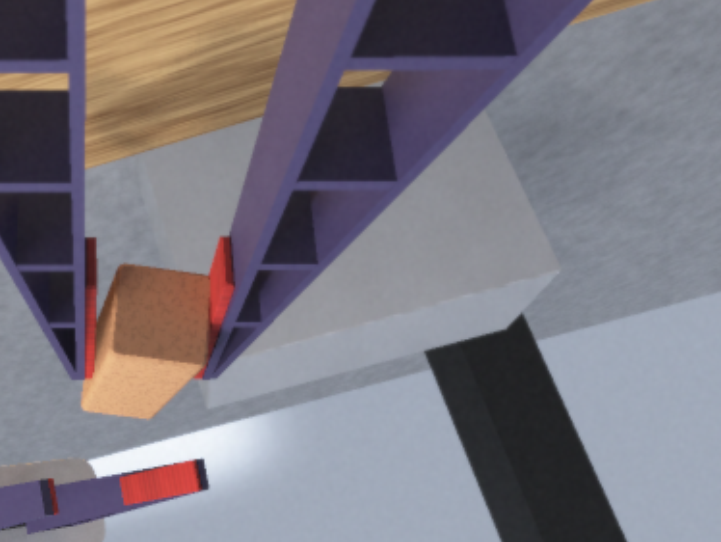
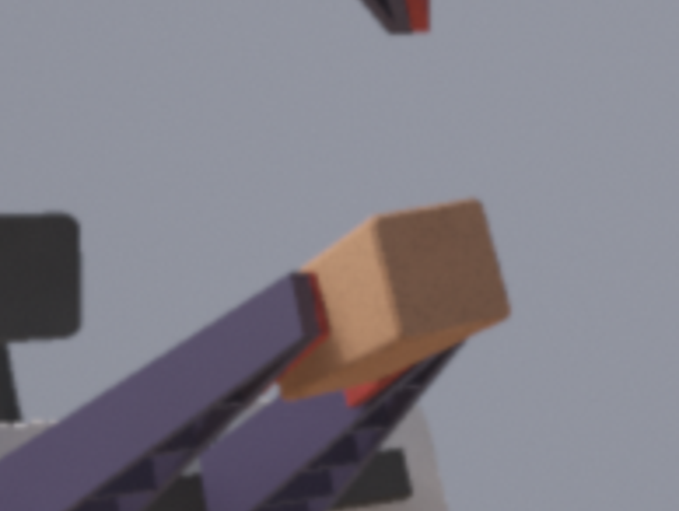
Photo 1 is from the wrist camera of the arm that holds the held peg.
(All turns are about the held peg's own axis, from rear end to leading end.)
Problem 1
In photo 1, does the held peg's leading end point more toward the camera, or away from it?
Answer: away
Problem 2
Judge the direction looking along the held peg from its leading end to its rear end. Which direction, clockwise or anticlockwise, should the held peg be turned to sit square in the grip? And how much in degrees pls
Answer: 6° clockwise
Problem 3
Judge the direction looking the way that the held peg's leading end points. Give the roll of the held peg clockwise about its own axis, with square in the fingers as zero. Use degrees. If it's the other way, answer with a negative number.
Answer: 6
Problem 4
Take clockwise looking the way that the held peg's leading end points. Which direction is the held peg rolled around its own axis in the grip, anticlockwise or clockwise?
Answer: clockwise
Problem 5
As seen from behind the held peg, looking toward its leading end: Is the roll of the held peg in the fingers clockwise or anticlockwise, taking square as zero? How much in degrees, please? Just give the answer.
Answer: 6° clockwise
